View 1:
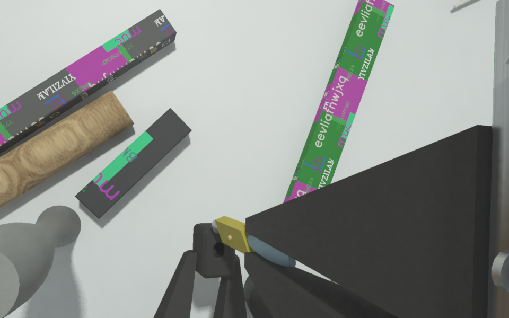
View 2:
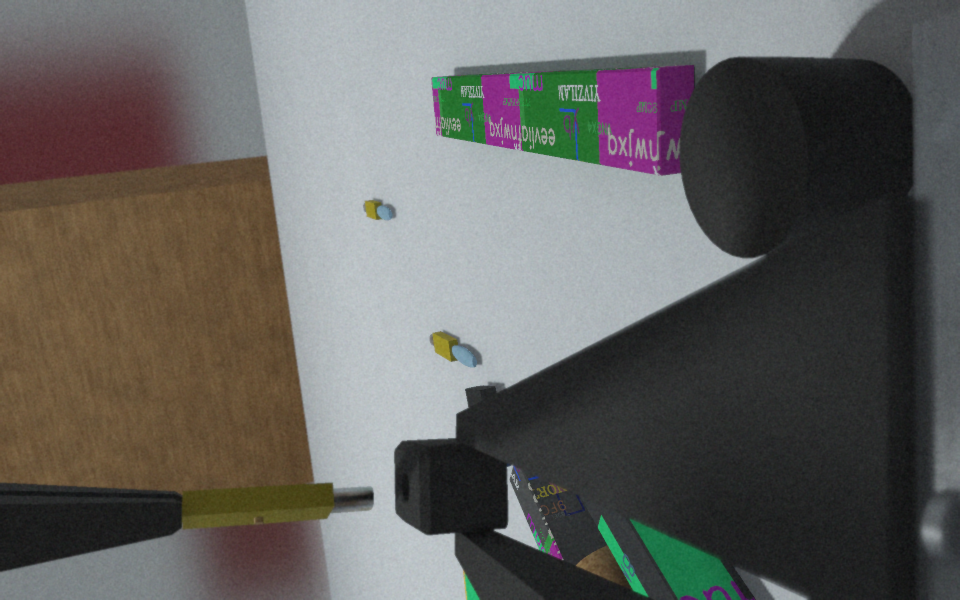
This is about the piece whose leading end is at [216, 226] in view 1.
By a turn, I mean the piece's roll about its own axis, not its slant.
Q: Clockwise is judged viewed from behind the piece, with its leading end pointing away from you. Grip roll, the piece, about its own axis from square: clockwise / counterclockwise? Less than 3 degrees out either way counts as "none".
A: Counterclockwise

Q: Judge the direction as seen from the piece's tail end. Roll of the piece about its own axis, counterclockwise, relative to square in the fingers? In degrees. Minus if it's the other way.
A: 21

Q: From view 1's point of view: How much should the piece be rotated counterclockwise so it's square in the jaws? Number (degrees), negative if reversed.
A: -21
